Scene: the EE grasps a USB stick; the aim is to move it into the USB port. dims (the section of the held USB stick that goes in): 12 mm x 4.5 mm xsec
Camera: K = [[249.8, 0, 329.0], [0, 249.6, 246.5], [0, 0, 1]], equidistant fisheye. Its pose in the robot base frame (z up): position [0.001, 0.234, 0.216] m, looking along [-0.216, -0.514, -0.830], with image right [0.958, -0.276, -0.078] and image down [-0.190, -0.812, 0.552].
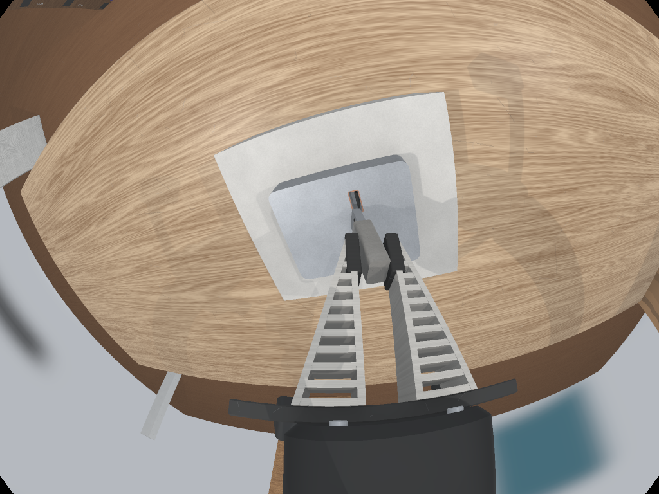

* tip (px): [355, 217]
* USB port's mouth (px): [355, 202]
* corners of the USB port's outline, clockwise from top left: [348, 192], [357, 190], [362, 211], [354, 213]
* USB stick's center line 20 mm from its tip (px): [365, 241]
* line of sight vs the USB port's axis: 23°
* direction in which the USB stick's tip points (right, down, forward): [-0.18, -0.67, 0.72]
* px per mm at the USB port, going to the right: 1.8
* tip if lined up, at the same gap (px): [355, 203]
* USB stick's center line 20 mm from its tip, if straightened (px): [355, 236]
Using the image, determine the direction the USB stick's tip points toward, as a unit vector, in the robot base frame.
[-0.20, 0.22, -0.95]
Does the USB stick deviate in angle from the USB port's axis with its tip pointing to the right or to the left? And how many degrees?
14° left
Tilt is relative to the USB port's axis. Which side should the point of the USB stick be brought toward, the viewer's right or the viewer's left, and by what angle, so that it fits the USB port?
The viewer's right, 14°
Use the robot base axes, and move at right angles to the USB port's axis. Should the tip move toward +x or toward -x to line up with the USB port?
+x
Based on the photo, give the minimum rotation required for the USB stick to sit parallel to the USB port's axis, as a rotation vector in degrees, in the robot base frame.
[-13, -11, 0]
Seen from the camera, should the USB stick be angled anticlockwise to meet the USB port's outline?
Yes
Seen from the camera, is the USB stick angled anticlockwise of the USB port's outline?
No
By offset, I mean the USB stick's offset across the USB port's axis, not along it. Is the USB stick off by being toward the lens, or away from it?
Away from the lens, 8 mm.
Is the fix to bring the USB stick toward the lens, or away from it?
Toward the lens, 8 mm.
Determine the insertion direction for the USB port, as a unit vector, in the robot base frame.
[0.00, 0.00, -1.00]
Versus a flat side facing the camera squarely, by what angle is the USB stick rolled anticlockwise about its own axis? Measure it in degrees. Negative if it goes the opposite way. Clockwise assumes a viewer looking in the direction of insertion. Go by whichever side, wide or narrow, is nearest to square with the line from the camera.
-23
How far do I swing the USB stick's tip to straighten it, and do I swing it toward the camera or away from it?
11°, away from the camera
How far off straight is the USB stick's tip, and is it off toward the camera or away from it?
11°, toward the camera
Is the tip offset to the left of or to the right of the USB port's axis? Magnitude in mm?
1 mm left
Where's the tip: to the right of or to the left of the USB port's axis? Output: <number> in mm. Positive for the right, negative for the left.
-1
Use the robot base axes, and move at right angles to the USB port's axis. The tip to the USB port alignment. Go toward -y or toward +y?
+y
